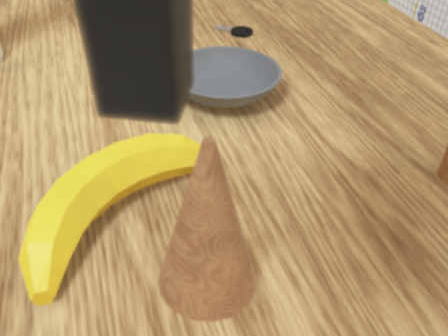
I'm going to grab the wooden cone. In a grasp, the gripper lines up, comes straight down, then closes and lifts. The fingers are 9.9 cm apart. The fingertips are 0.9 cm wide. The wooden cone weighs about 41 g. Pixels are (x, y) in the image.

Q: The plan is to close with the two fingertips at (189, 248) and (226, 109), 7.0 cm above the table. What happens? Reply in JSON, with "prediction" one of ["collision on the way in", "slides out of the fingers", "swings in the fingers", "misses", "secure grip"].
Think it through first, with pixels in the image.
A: Way in: clear.
The fingers overlap it by 1.9 cm from their tips.
Width at the pads: 1.5 cm
Once gripped, the pads press on it about 15° from head-on.
Weight: about 41 g
Center of mass: (207, 247), 0.0 cm horizontally from the middle of where it's gripped
The pads can hold that.
Answer: {"prediction": "secure grip"}
